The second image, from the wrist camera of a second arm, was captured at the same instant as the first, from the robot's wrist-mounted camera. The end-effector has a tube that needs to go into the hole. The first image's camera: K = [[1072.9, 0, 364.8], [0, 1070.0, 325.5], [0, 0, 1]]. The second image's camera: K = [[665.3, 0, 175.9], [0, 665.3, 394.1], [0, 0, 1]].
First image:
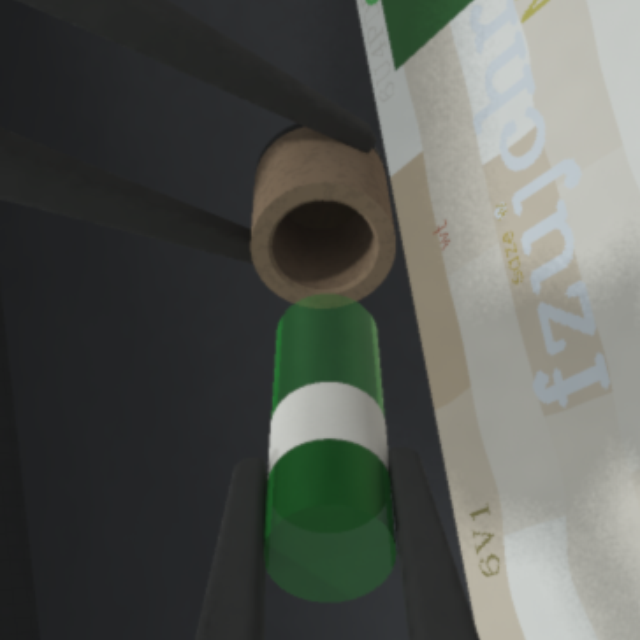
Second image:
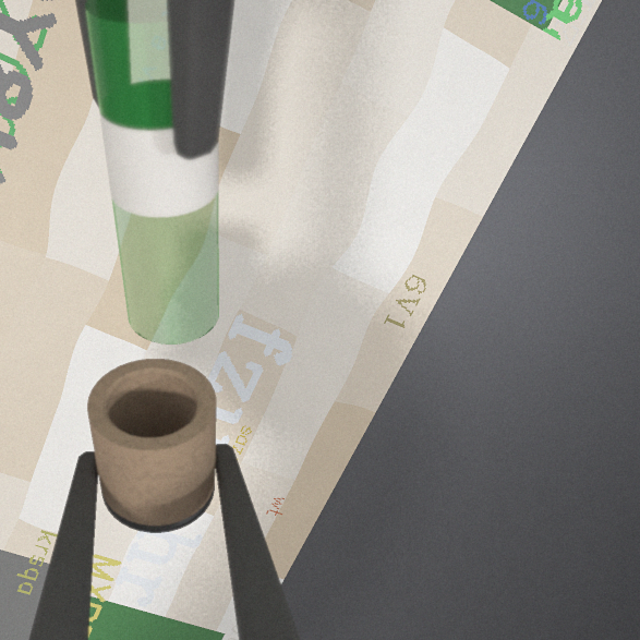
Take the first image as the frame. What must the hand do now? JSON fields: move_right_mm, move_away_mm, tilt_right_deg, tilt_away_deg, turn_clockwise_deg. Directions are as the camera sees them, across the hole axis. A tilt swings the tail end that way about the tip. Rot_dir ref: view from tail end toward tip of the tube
{"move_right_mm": 0.1, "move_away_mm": -7.0, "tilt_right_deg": 1, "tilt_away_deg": 2, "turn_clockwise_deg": 0}
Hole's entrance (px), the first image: [323, 247]
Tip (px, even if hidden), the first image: [327, 334]
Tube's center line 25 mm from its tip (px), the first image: [328, 409]
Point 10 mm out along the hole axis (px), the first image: [324, 272]
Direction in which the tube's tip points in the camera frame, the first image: [-0.04, -0.53, 0.85]
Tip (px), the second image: [173, 316]
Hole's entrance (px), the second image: [151, 401]
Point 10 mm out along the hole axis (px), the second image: [149, 369]
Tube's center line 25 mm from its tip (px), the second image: [166, 215]
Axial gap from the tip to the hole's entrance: 21.9 mm
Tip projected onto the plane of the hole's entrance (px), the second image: [176, 389]
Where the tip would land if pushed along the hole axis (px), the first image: [324, 276]
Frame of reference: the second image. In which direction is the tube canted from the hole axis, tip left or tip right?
Right
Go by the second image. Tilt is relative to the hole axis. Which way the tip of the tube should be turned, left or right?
It should be turned to the left.
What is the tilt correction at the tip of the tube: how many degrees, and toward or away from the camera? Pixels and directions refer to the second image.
2.1° toward the camera
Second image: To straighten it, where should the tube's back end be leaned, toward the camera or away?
It should be leaned away from the camera.
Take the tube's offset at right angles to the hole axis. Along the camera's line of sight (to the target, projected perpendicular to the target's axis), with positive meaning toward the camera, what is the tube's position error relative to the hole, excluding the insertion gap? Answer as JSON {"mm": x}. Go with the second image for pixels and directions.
{"mm": -3.5}
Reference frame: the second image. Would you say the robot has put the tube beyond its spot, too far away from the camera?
Yes
